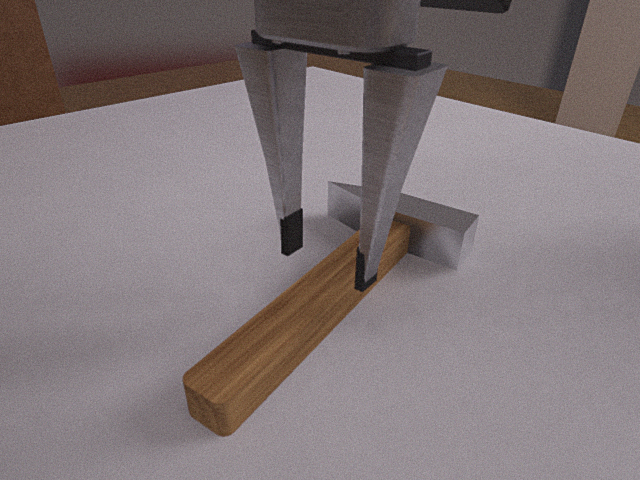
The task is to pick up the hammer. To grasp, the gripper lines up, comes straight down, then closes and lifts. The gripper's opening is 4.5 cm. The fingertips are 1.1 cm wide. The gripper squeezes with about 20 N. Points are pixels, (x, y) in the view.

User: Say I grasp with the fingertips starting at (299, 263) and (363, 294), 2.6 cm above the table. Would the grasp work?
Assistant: No
